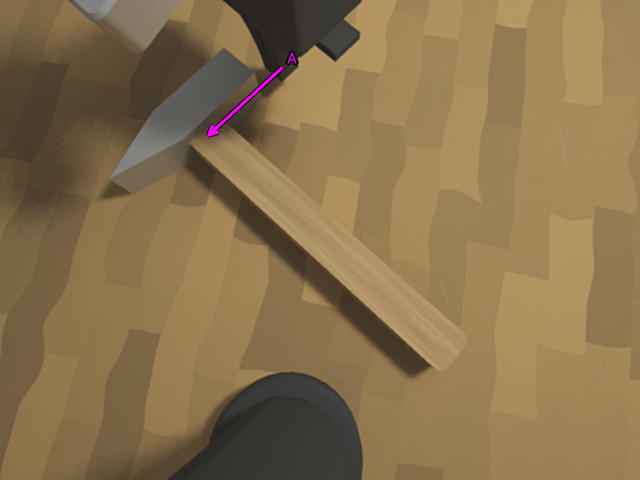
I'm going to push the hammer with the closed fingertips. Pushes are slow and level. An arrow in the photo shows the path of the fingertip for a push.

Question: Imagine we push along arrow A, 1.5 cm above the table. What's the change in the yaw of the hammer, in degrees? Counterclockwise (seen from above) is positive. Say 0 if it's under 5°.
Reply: 0
